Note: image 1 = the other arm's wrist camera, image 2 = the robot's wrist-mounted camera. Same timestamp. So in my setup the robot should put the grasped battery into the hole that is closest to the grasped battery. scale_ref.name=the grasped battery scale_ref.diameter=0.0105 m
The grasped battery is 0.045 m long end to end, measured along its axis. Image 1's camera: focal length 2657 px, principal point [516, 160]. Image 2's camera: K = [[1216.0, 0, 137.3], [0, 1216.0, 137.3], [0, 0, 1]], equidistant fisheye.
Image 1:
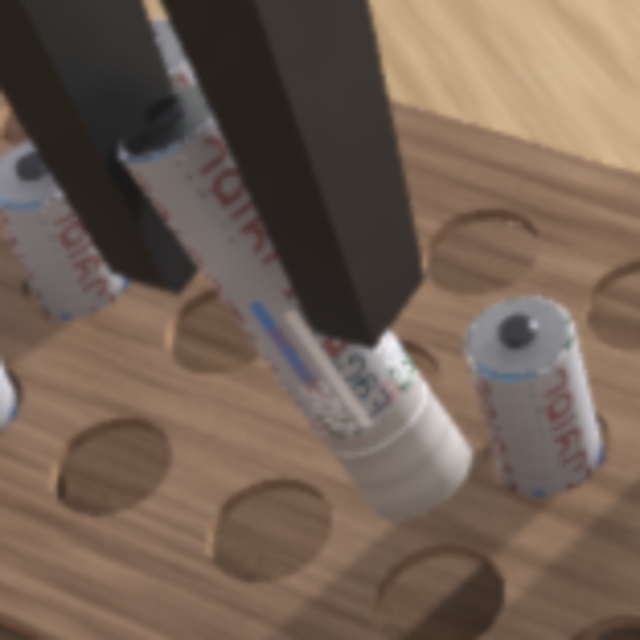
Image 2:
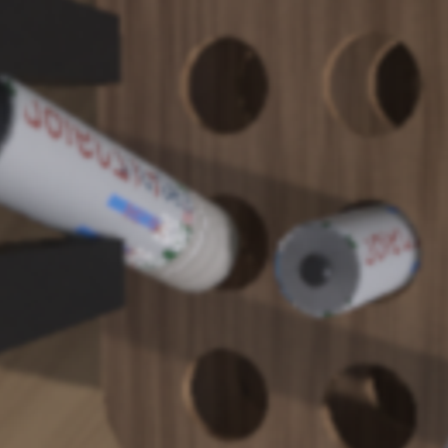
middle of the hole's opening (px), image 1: [439, 598]
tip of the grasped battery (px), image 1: [422, 481]
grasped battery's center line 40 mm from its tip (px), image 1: [195, 154]
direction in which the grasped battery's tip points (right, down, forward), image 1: [0.46, 0.75, 0.47]
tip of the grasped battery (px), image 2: [198, 248]
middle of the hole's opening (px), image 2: [224, 243]
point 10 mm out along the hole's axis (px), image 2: [186, 252]
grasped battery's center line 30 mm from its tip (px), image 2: [55, 170]
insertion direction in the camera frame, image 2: [0.53, -0.04, 0.85]
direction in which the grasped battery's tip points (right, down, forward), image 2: [0.50, 0.32, 0.80]
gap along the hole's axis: 13.1 mm
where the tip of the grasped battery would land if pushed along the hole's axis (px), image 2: [249, 236]
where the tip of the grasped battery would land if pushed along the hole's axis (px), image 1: [449, 567]
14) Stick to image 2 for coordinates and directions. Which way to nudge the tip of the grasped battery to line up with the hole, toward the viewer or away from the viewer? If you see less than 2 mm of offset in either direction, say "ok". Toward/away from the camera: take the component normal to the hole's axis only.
away
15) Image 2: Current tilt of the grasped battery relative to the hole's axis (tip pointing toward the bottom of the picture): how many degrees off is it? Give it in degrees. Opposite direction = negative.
20
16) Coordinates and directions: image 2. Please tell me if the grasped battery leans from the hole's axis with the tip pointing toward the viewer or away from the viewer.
away
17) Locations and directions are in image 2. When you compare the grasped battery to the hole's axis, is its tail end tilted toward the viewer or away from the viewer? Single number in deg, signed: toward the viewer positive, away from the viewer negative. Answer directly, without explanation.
6
